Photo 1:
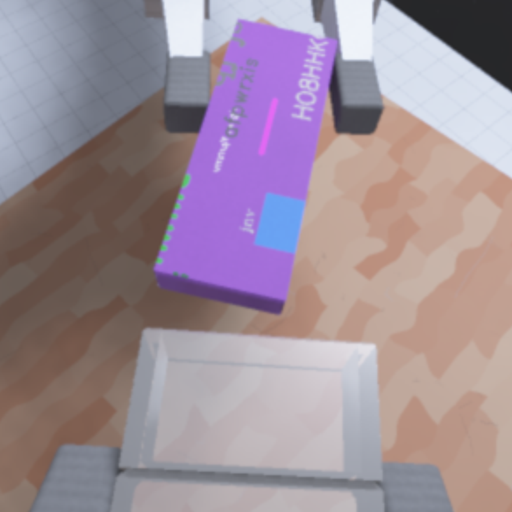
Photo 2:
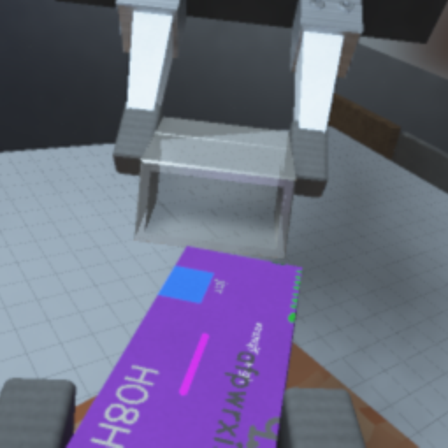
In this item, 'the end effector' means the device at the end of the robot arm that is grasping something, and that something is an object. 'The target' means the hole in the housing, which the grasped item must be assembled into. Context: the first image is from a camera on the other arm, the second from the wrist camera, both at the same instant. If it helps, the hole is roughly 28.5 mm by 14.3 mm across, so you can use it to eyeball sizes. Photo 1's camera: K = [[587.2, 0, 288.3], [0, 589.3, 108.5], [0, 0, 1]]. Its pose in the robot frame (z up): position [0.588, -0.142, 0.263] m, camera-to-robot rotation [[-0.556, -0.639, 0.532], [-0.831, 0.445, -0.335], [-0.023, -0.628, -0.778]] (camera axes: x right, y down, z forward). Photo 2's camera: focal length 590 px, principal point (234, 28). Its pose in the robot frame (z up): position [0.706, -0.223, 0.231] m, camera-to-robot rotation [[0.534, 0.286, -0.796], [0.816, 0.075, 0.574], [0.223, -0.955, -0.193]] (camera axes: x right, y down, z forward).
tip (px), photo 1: (218, 295)
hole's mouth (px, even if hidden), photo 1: (257, 352)
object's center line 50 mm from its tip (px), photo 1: (277, 73)
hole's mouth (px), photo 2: (213, 210)
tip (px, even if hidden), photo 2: (241, 276)
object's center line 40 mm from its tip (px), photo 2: (189, 426)
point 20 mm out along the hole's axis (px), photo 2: (205, 261)
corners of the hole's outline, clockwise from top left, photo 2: (150, 170), (284, 187), (276, 249), (144, 233)
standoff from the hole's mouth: 11 mm
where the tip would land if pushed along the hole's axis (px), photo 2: (243, 247)
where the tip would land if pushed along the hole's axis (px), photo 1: (211, 361)
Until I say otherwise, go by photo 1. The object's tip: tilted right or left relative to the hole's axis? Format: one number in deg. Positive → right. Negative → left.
-9
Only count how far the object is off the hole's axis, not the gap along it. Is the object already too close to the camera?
No
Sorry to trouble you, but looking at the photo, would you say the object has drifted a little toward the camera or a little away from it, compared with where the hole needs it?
away
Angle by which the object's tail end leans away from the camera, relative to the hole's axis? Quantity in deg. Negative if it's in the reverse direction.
-3
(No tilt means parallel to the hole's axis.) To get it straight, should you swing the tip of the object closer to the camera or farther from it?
closer
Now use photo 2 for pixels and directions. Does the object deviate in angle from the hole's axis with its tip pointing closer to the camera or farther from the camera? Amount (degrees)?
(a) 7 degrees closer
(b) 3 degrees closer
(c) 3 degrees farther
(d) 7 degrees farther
c
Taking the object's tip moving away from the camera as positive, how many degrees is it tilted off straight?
3°
